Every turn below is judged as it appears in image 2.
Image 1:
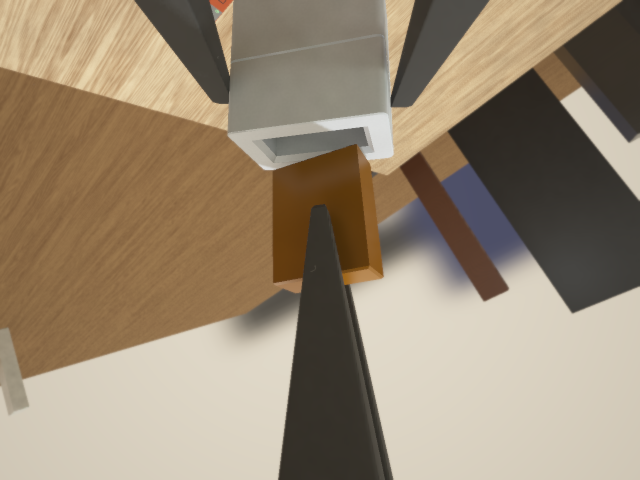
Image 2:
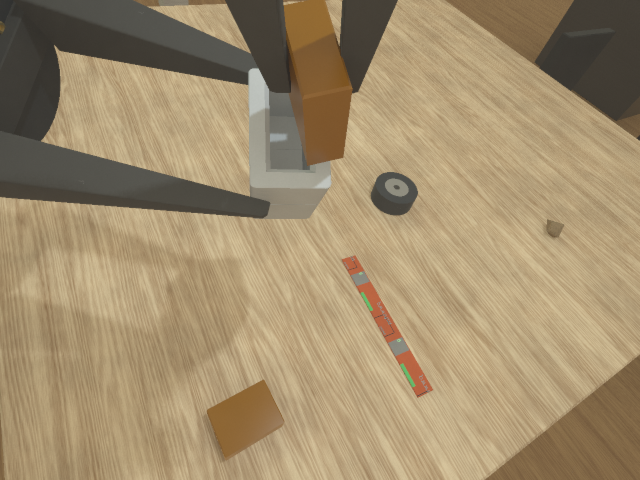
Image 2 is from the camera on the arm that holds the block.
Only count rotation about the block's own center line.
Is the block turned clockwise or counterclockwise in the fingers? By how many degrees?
counterclockwise, 15°
